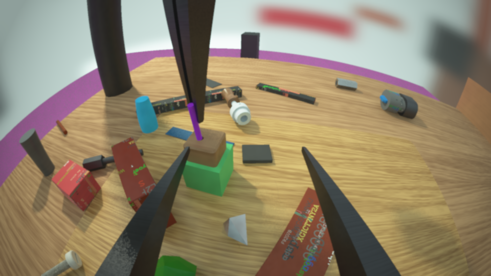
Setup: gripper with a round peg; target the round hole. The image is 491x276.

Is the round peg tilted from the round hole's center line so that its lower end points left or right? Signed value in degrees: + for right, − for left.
5
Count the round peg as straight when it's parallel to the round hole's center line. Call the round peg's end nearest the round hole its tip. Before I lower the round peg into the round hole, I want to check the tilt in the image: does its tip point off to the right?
Yes
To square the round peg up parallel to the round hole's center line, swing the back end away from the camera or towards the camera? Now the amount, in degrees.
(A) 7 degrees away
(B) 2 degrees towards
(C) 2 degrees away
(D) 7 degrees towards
A
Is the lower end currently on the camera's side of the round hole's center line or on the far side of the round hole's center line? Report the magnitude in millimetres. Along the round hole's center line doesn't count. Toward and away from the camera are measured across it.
0.7 mm to the camera's side
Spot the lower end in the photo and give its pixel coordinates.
[199, 138]
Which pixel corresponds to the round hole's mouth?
[200, 138]
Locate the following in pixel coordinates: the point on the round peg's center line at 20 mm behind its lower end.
[194, 119]
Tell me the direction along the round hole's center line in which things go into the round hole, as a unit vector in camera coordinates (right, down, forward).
[-0.03, 0.78, 0.62]
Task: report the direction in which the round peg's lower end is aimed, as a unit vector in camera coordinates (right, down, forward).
[0.02, 0.68, 0.73]
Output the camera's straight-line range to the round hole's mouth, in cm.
14.9 cm
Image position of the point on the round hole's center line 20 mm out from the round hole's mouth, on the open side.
[197, 116]
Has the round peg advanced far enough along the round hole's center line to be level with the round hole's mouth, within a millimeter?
yes
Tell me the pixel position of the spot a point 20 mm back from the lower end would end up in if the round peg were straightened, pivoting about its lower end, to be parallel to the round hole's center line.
[196, 116]
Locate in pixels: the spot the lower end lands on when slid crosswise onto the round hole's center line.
[200, 137]
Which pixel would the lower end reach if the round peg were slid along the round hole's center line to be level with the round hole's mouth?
[199, 139]
